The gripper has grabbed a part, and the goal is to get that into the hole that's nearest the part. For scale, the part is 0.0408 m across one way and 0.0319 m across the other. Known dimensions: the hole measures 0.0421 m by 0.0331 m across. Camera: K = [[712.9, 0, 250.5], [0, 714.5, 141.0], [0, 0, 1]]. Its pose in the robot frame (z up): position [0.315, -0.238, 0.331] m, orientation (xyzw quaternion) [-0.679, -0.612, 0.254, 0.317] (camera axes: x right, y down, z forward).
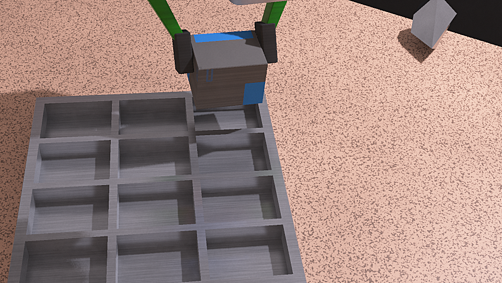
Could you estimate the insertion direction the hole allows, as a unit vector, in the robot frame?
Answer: [0.00, 0.00, -1.00]

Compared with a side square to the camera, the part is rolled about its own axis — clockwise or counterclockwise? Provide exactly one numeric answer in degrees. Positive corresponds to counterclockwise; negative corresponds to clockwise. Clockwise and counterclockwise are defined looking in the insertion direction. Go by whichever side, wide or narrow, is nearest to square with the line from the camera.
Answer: 15.5

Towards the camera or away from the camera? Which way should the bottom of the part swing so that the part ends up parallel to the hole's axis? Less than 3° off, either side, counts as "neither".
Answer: Towards

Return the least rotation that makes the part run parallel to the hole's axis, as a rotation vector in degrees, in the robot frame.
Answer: [2, -5, 0]

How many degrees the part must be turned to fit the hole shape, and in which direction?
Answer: 6.8° clockwise

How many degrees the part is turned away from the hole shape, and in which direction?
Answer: 6.8° counterclockwise

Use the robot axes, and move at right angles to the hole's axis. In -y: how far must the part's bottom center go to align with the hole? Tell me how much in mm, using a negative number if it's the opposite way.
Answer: -2

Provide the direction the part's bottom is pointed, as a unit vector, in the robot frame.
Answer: [-0.08, -0.04, -1.00]
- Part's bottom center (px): x=224, y=88
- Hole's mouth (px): x=226, y=112
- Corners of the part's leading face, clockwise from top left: x=186, y=74, x=250, y=69, x=262, y=103, x=196, y=110
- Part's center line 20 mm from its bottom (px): x=226, y=64
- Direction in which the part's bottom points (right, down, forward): [-0.09, 0.69, 0.72]
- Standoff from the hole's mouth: 19 mm
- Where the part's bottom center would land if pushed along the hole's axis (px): x=223, y=112
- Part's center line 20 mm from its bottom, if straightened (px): x=224, y=62
